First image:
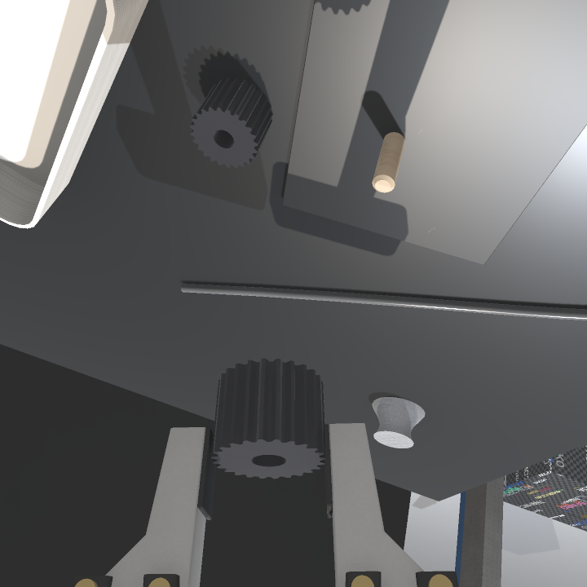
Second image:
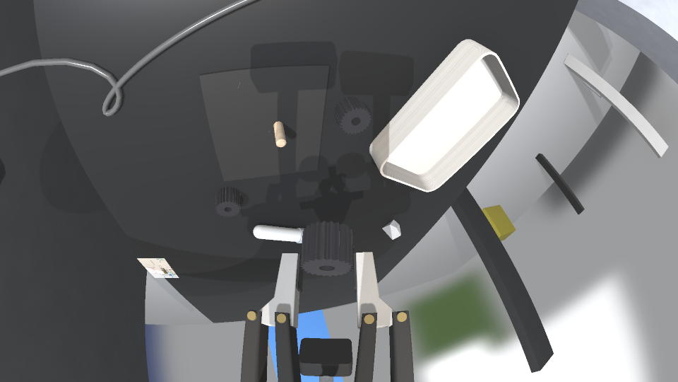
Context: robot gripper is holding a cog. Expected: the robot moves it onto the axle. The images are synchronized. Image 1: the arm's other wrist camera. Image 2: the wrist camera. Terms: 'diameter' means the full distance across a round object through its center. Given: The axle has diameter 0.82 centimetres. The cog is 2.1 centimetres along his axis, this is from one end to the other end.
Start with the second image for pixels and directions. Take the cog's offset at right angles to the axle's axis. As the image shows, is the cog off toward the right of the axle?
Yes
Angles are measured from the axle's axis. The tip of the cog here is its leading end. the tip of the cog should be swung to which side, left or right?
left
